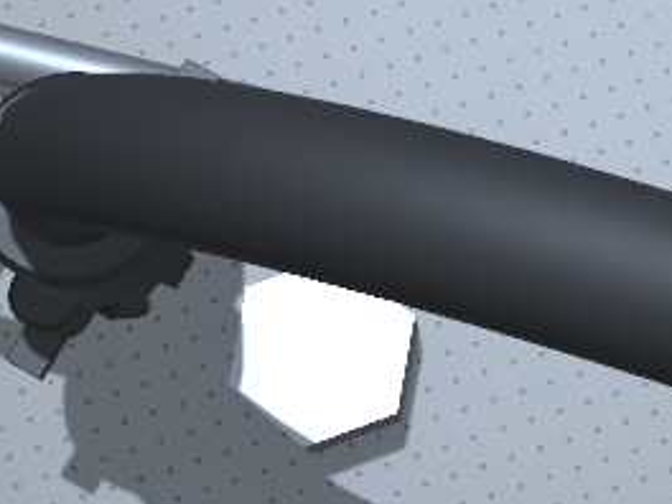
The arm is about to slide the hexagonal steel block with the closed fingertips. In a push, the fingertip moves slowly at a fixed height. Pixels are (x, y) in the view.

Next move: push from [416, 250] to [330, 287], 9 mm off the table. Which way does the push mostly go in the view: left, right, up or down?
left

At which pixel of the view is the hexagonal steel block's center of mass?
[325, 355]

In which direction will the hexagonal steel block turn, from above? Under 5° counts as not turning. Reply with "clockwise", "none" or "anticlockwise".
anticlockwise
